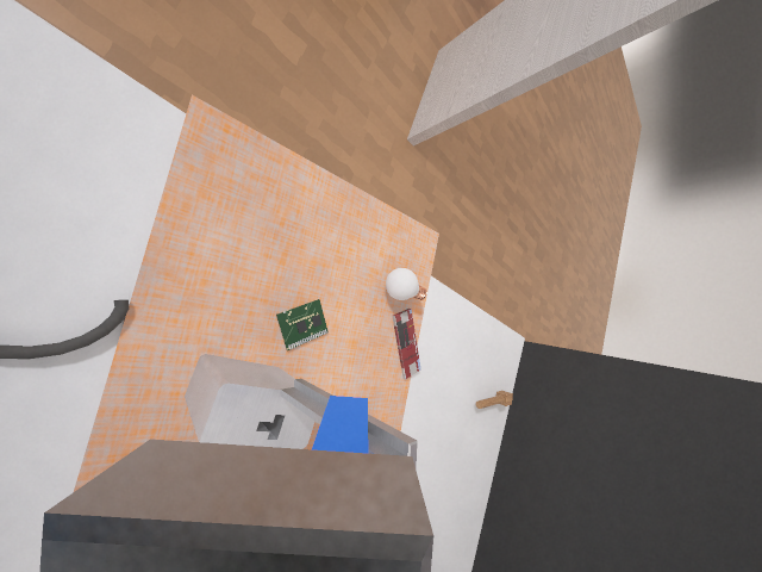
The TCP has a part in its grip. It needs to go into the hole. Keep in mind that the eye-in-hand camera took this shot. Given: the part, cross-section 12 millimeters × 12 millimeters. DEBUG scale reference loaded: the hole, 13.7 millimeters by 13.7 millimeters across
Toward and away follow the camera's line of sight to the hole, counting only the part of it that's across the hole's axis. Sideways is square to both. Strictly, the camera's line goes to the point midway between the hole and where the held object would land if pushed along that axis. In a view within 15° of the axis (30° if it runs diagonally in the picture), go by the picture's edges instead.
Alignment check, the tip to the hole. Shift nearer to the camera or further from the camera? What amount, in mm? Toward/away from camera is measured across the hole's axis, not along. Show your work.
Tip at (290, 390), hole at (269, 426)
Gap along the axis ≈ 4.8 mm
Pushed straight in, it lands at (287, 387)
Its miss has a component of 14.7 px nearer to the camera
Scale that way ≈ 1.54 px/mm
Offset = 14.7 / 1.54 = 9.5 mm
Final answer: 9.5 mm further
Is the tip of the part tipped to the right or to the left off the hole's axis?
Left
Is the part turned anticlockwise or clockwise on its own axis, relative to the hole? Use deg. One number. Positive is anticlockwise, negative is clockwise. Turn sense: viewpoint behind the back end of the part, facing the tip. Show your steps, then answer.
Across its tip, its midline runs from (289, 400) to (290, 380)
Matched to the hole, that would run from (287, 400) to (293, 380)
So it's rolled about 16° anticlockwise
Final answer: 16
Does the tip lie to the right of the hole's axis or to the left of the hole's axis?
Right
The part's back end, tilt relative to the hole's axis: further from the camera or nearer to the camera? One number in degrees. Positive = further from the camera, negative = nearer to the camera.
-1
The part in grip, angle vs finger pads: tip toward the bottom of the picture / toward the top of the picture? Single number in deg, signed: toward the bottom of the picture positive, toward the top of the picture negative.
3
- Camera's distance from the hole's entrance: 18.6 cm
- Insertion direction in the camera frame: [-0.62, -0.05, 0.79]
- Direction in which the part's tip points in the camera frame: [-0.64, -0.01, 0.77]
